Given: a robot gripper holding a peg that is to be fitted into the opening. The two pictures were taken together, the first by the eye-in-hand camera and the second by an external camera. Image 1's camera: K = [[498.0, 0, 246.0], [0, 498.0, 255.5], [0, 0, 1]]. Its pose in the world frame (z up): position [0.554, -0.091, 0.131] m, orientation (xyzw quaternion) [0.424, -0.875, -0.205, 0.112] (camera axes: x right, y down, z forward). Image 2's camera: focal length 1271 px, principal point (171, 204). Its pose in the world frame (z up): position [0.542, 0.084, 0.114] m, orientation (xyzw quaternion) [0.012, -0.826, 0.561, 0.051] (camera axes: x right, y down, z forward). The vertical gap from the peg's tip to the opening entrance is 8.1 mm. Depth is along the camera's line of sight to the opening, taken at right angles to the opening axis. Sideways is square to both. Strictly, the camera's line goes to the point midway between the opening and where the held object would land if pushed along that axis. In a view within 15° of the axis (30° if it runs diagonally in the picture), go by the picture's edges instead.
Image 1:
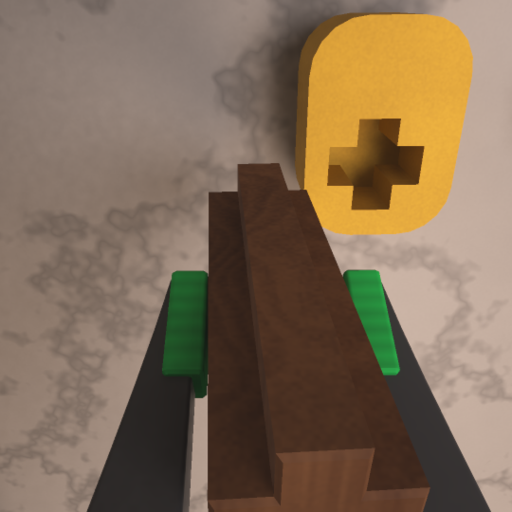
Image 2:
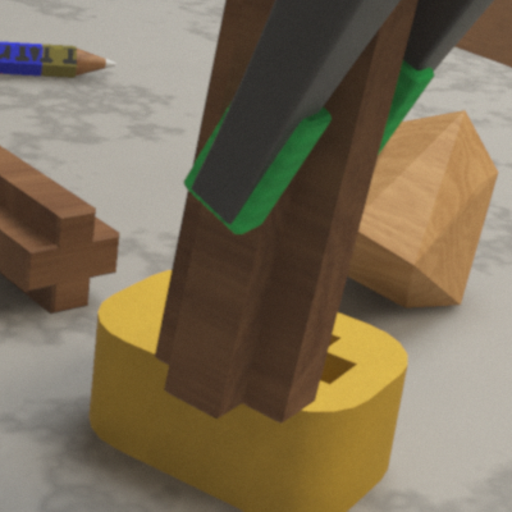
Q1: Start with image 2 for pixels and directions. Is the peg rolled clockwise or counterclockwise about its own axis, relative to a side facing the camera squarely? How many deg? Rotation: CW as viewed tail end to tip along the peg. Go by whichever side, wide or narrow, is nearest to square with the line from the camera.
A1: clockwise, 27 degrees

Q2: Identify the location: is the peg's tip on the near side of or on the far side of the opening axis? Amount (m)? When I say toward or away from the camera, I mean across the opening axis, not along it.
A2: near side, 0.0275 m

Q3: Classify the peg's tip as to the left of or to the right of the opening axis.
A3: left

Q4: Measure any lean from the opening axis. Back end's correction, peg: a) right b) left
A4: b

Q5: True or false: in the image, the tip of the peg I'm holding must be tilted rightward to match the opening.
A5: True
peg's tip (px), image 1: (257, 208)
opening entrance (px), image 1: (375, 166)
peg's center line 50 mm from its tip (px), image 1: (287, 366)
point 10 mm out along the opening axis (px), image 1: (386, 179)
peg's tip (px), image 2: (233, 382)
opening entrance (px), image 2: (284, 350)
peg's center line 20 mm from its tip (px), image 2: (262, 252)
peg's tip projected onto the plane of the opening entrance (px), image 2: (226, 432)
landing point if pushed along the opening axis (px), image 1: (255, 195)
